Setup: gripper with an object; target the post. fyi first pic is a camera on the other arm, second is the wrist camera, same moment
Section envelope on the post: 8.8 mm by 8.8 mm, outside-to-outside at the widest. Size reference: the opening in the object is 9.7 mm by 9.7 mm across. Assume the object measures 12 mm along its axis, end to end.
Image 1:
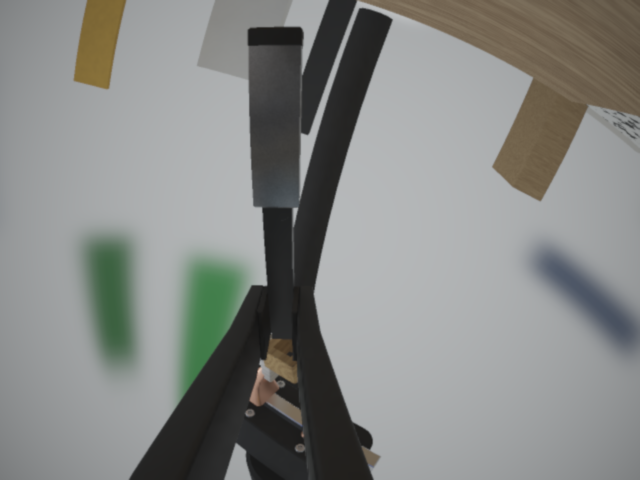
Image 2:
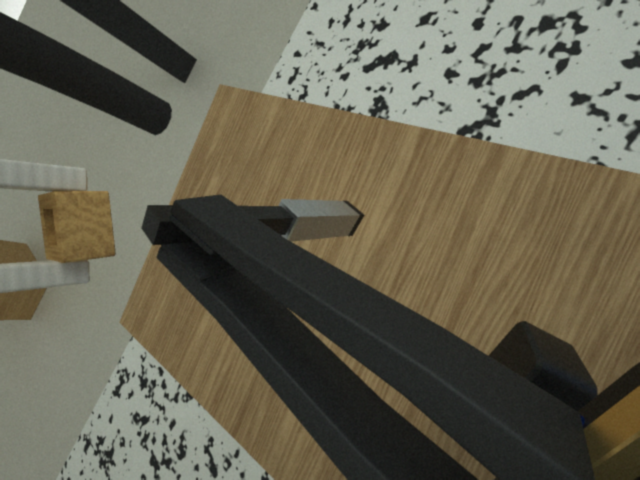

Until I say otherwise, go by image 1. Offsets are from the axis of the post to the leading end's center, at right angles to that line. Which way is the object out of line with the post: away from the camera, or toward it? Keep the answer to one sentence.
It is out of line away from the camera.
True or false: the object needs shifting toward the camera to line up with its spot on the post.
True
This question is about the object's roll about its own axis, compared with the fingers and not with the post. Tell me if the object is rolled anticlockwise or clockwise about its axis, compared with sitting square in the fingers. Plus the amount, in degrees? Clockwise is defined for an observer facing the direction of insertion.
0°
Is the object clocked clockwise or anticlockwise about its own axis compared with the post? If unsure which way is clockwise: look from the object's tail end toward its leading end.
anticlockwise
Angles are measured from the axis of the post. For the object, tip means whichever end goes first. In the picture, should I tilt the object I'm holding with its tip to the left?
No
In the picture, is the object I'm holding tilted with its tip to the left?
Yes
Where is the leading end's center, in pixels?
(288, 345)
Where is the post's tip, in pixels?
(283, 331)
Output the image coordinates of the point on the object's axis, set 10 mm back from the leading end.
(291, 359)
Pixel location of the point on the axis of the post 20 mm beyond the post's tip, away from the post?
(285, 362)
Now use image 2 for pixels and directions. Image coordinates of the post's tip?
(150, 225)
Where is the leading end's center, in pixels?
(101, 223)
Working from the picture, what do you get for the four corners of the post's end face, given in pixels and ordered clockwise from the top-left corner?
(147, 204), (159, 221), (152, 245), (141, 228)
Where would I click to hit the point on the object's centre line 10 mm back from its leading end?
(58, 226)
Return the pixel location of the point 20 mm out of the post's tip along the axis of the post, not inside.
(72, 227)
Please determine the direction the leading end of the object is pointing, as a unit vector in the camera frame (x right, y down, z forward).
[0.65, -0.11, 0.76]
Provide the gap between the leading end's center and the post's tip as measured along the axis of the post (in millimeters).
12.0
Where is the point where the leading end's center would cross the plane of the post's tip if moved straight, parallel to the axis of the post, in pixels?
(144, 222)
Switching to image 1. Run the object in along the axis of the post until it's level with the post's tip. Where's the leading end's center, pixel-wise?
(287, 325)
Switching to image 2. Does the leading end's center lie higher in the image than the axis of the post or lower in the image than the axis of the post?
higher
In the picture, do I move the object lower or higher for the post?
Move it lower in the picture.
